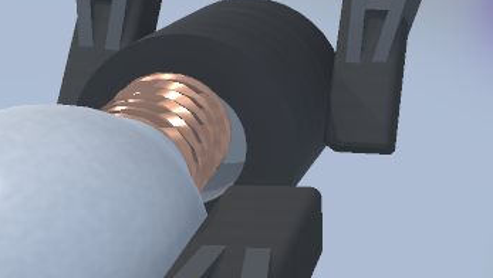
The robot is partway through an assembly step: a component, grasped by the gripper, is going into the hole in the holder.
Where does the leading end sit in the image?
(172,128)
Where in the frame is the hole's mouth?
(184,145)
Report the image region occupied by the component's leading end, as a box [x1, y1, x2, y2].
[112, 72, 232, 182]
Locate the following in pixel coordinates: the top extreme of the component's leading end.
(168,71)
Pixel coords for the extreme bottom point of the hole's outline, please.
(187,204)
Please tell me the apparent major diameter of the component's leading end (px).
121
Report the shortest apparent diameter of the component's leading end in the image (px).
109
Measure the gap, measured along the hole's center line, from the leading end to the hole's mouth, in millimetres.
3.5
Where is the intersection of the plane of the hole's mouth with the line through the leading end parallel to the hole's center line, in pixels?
(184,118)
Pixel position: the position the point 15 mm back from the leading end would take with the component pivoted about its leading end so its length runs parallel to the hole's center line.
(111,175)
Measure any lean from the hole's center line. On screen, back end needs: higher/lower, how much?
Higher, 4.8°
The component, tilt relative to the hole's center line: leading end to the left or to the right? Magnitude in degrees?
1.4 degrees left
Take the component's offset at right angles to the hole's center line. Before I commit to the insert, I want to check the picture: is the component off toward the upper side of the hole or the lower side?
It's off toward the upper side in the picture.
